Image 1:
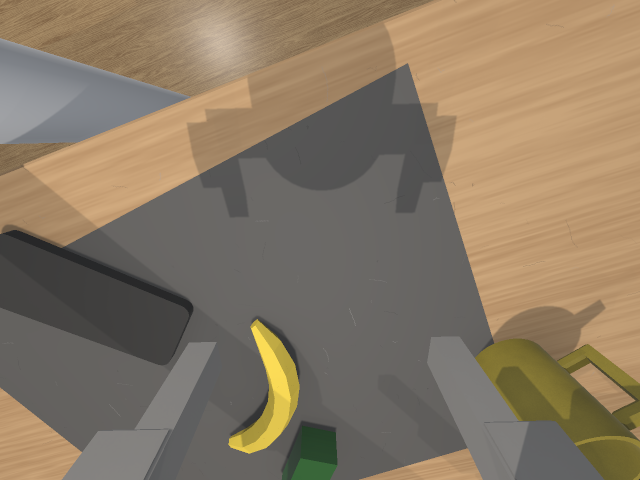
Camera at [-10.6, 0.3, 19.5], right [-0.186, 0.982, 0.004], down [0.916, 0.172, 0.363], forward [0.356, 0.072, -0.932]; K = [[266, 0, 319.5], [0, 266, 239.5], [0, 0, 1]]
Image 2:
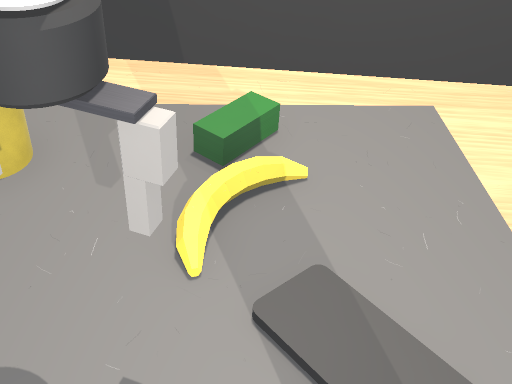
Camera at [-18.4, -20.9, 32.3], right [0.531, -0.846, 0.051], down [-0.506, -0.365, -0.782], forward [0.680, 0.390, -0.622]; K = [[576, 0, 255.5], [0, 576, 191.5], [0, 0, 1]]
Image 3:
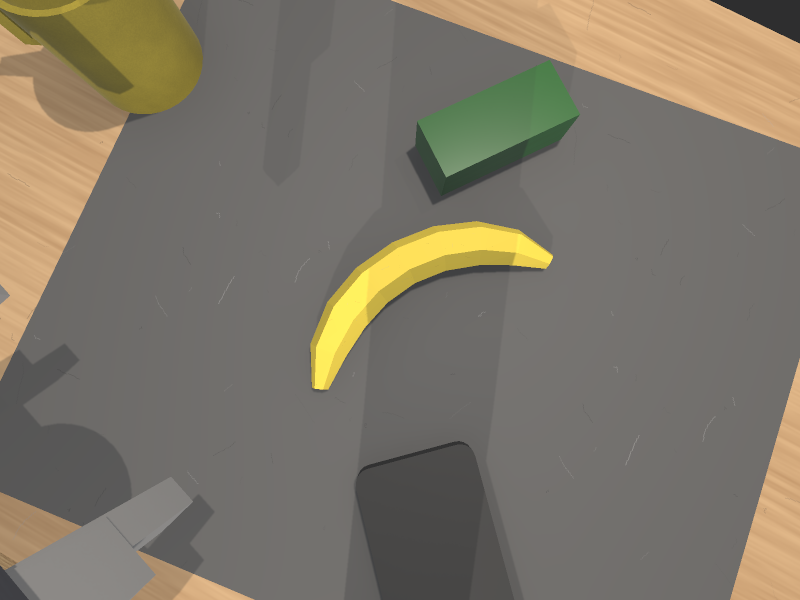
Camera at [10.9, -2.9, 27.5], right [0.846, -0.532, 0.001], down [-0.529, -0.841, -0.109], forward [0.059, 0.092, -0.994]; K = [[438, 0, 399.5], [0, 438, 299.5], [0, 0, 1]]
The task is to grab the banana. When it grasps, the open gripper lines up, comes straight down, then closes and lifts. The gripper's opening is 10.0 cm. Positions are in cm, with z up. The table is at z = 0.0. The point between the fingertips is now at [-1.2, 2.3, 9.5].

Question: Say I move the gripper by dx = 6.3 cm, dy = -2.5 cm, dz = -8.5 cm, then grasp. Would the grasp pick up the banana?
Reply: No.

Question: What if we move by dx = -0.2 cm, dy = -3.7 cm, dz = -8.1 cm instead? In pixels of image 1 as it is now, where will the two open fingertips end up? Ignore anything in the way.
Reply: [208, 262] and [340, 259]

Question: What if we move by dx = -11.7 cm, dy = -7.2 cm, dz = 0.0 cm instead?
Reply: [5, 26] and [330, 17]
